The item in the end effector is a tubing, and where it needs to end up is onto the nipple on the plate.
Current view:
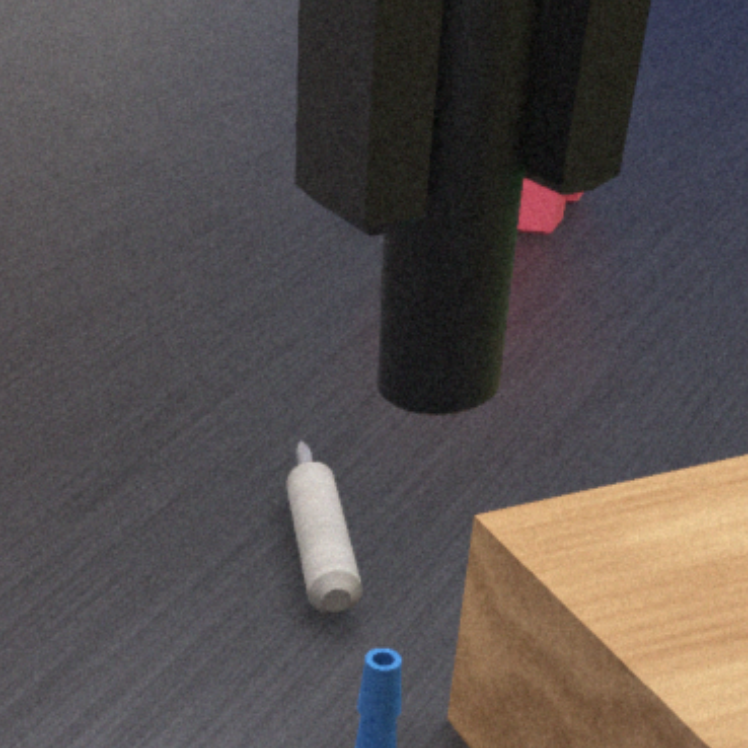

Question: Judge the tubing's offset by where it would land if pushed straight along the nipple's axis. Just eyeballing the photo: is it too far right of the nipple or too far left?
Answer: It's too far right.
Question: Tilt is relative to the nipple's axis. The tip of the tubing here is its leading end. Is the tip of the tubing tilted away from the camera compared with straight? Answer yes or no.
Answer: yes
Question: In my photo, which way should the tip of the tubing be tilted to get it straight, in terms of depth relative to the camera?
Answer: Toward the camera
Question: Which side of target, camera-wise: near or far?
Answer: Near.
